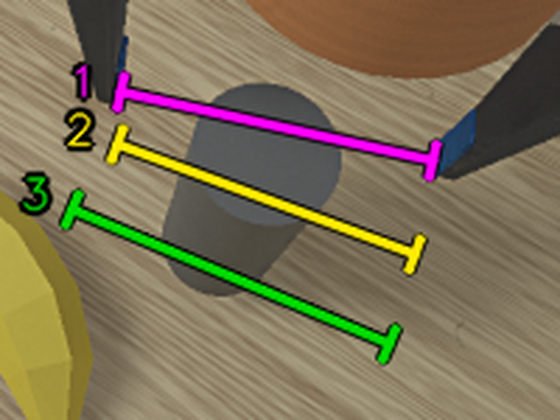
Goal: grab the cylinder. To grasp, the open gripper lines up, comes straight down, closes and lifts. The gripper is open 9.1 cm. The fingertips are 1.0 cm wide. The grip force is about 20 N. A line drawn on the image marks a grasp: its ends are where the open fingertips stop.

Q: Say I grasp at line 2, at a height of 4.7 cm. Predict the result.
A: It's held firmly, and lifts cleanly.
